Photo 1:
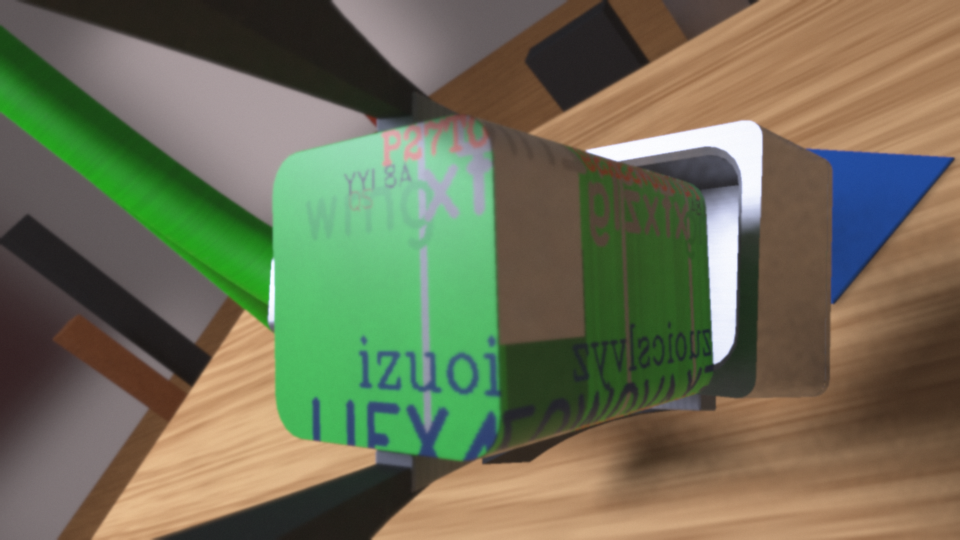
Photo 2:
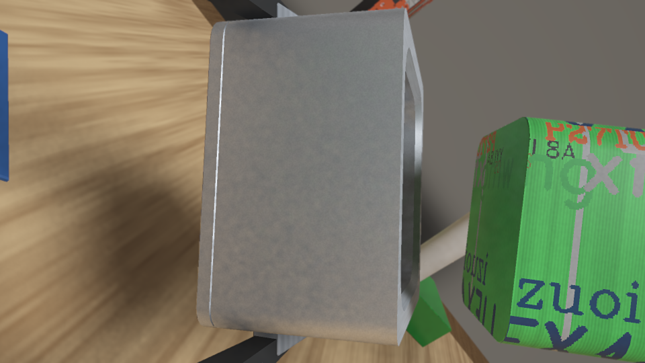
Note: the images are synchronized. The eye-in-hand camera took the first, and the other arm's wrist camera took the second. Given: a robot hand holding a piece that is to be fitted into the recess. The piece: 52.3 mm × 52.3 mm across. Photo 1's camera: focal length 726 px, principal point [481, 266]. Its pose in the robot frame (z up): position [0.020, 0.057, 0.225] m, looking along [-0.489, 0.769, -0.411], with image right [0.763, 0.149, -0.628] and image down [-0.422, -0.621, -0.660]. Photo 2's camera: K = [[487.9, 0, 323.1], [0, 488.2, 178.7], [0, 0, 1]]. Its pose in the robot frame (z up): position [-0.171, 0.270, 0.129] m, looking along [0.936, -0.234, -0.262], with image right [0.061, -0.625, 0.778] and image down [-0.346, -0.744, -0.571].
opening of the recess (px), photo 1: [639, 261]
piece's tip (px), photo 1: [611, 290]
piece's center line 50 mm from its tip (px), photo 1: [496, 290]
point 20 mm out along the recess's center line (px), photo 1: [595, 252]
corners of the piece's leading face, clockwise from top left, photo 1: [524, 201], [705, 177], [715, 397], [530, 387]
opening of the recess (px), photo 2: [413, 183]
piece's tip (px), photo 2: [489, 223]
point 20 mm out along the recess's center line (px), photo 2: [491, 185]
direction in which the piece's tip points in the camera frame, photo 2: [-0.99, -0.12, 0.09]
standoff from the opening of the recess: 19.8 mm
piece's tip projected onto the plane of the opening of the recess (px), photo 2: [414, 221]
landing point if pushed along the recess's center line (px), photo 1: [655, 296]
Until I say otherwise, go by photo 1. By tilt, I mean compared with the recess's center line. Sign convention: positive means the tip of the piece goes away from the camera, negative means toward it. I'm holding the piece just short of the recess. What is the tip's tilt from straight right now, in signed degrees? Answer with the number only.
11
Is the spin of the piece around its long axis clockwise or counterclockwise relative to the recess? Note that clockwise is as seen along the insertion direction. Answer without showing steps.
counterclockwise
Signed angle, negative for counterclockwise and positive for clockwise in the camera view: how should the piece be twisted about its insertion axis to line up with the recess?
2°
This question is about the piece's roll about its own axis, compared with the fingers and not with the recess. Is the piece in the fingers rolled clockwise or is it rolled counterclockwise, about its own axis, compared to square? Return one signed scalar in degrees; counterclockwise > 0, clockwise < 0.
+2
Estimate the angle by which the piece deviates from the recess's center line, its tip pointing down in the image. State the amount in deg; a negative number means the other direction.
-4
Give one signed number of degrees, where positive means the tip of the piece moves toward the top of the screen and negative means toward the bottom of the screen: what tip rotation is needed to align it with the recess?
-4
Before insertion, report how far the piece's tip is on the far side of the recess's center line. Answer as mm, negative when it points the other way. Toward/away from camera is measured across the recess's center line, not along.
-7.2
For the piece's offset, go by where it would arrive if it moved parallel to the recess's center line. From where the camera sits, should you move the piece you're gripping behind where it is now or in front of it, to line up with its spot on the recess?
Behind
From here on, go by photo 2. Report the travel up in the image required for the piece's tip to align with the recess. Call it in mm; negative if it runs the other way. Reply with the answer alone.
+10.3
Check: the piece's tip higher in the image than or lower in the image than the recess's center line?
lower
